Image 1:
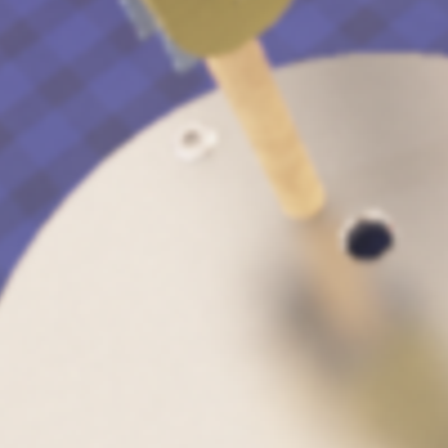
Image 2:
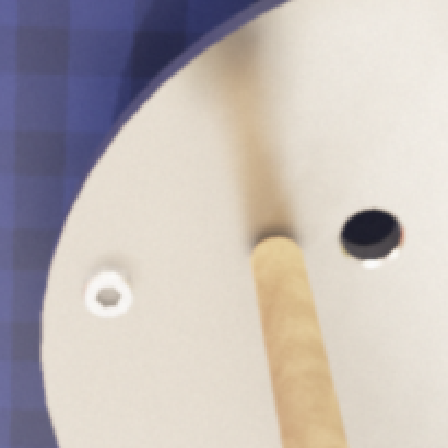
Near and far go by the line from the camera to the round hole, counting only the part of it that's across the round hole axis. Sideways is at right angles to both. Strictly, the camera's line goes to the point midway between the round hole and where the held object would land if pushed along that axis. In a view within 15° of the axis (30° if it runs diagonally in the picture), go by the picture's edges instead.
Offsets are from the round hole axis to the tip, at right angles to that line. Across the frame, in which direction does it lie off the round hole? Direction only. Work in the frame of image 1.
left
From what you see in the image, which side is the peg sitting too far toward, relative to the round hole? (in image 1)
The left
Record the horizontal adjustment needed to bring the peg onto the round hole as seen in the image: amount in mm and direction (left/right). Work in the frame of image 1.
7 mm right
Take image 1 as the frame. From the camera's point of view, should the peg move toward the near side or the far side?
Toward the near side.
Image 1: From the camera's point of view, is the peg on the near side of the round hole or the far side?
The far side.
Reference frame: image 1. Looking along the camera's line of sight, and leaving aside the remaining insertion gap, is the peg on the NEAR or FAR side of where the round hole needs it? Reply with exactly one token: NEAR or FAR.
FAR
